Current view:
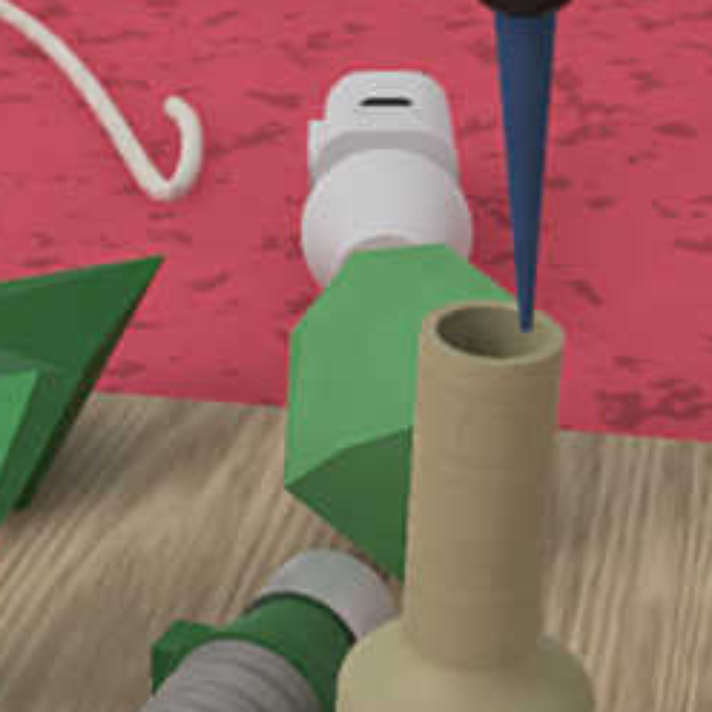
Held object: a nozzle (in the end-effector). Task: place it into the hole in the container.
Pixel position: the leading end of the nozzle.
(526, 329)

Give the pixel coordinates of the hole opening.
(492, 331)

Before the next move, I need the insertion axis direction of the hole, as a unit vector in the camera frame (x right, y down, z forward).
[-0.04, 0.95, 0.31]

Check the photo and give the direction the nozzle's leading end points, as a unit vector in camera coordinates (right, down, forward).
[0.03, 0.95, 0.31]

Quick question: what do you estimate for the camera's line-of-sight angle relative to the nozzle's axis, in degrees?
63.1°

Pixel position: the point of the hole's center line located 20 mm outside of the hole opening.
(502, 182)

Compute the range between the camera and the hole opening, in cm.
34.4 cm

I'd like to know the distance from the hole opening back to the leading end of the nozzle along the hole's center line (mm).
3.7 mm

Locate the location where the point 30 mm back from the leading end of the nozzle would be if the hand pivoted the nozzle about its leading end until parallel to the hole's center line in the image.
(543, 97)

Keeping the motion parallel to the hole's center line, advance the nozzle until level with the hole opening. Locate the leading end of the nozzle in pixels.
(524, 357)

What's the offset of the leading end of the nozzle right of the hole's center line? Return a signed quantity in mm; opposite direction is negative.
4.0

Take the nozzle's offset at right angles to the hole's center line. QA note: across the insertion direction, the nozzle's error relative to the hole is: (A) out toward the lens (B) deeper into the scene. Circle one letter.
A

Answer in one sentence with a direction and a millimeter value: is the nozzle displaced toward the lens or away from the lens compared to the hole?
It is displaced 6.0 mm toward the lens.

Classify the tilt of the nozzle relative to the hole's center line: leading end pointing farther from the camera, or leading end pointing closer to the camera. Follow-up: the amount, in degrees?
Farther, 0.5°

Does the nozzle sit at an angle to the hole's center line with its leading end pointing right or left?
Right

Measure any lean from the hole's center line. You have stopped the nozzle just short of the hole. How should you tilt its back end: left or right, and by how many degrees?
Right, 4.0°

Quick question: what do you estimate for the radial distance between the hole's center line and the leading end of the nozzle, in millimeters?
7.2 mm

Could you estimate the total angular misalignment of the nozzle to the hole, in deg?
4.0°
